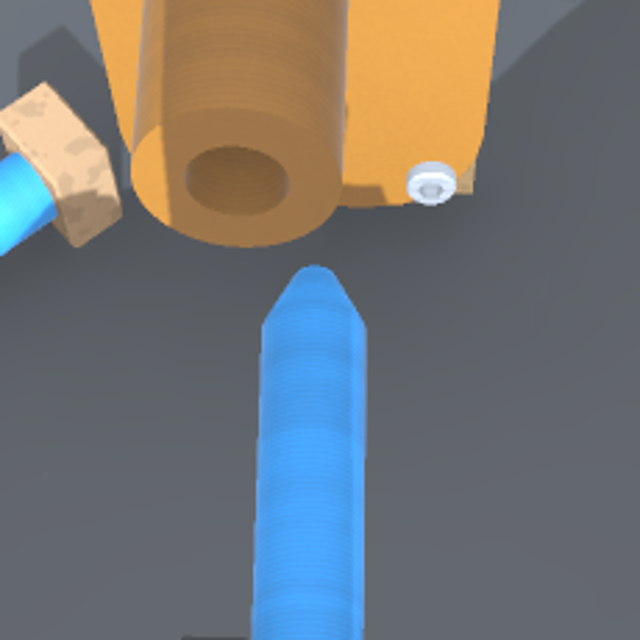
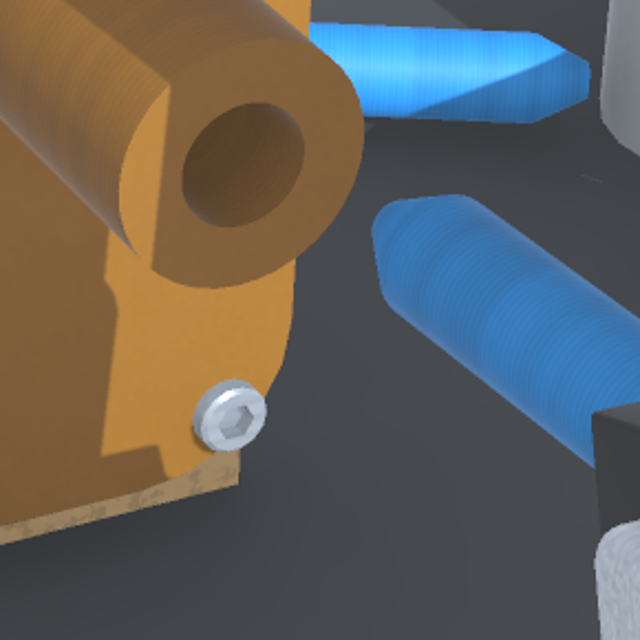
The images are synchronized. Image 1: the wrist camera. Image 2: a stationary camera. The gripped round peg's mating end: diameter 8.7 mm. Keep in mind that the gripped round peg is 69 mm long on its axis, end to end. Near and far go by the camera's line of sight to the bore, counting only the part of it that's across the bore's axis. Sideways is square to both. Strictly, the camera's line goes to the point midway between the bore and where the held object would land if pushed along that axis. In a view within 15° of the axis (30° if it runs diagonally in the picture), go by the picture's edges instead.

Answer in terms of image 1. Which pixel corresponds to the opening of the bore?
x=236, y=182
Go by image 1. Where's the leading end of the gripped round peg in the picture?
x=315, y=279
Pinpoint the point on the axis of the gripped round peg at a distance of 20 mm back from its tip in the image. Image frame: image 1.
x=310, y=491
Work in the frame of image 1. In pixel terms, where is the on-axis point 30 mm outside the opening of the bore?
x=218, y=510
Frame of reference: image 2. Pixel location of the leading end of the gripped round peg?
x=395, y=225
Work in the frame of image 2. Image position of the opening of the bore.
x=243, y=165
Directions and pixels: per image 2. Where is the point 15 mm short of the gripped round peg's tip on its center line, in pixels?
x=523, y=322
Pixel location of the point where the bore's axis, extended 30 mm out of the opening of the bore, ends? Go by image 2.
x=485, y=389
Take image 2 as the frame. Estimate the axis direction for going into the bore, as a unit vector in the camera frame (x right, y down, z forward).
[-0.53, -0.46, 0.72]
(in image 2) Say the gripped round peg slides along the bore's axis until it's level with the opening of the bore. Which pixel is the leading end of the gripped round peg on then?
x=334, y=170
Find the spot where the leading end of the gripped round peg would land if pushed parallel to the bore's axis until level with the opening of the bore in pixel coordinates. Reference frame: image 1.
x=318, y=197
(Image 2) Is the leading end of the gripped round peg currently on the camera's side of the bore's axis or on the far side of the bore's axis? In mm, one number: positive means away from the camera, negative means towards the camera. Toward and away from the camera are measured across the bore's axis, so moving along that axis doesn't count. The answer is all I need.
6
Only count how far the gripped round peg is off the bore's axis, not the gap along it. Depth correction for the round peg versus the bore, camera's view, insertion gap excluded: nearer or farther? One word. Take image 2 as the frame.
nearer
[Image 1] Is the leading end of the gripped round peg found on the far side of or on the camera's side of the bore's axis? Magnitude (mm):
far side, 1 mm
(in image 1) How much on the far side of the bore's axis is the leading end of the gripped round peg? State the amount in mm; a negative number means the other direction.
1
